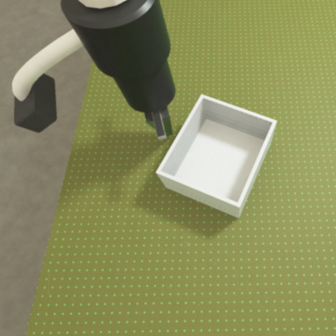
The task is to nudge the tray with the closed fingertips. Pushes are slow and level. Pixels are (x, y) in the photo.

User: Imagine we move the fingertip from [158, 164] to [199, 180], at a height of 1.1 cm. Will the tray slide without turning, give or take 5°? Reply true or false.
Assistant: false
